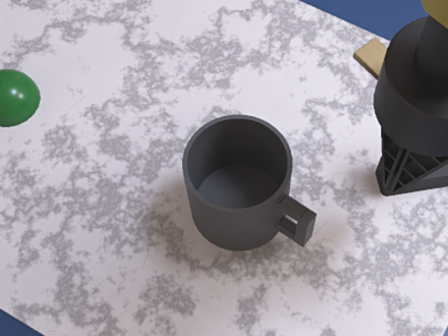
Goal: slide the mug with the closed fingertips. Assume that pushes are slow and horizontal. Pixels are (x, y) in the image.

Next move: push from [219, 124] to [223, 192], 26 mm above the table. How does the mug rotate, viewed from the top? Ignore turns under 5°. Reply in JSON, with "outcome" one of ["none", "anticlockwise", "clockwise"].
{"outcome": "anticlockwise"}
